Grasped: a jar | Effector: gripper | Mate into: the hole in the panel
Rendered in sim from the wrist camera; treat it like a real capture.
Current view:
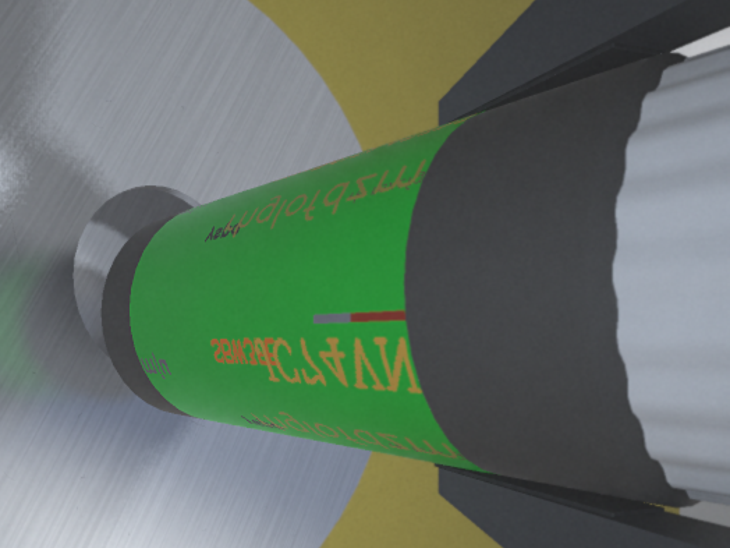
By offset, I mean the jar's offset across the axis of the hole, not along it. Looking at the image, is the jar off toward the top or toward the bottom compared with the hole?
It's off toward the bottom of the image.

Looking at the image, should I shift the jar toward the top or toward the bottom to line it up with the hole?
Shift it toward the top of the image.

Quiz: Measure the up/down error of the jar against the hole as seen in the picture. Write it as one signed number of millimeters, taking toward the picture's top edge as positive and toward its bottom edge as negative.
-11.6 mm

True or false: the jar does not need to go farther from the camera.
False
